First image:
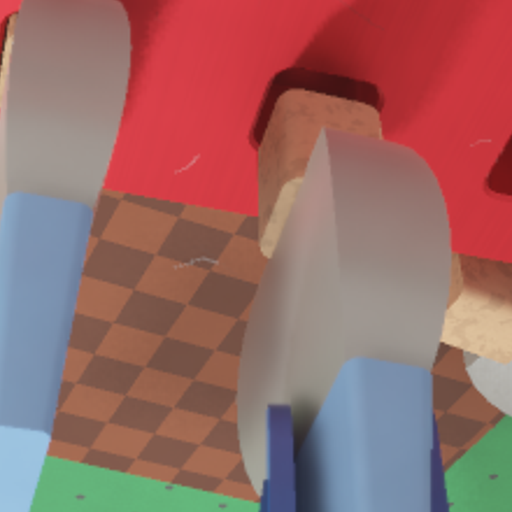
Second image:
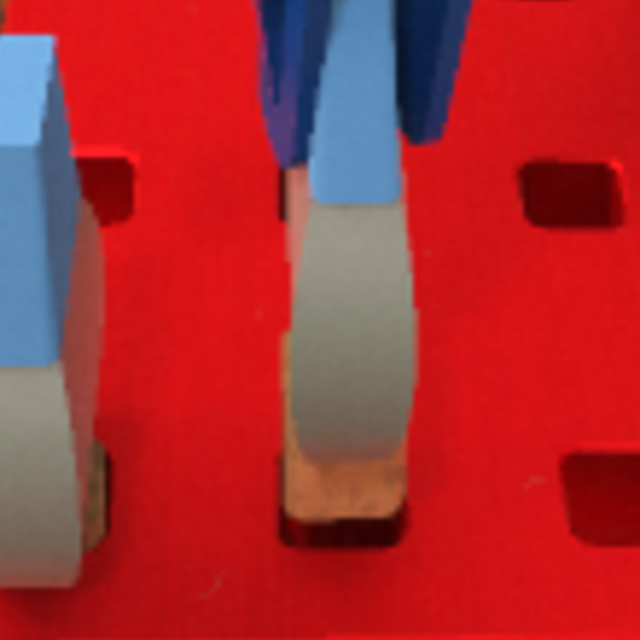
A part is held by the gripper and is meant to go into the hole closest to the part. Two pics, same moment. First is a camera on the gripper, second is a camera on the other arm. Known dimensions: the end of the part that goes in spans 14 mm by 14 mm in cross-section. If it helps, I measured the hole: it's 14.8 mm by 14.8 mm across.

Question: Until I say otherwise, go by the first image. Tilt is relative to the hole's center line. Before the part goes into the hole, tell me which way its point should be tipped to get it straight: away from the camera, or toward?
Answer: Toward

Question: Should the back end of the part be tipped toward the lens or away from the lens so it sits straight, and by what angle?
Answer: Away from the lens, 4°

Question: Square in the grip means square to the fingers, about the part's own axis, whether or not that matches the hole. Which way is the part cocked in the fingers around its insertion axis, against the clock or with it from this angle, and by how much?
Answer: With the clock, 15°

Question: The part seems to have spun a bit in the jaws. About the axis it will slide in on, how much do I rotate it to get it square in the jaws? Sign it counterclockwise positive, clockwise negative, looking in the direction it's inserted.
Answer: 15°

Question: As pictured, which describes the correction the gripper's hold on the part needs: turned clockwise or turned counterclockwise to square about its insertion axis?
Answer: It needs to be turned counterclockwise.
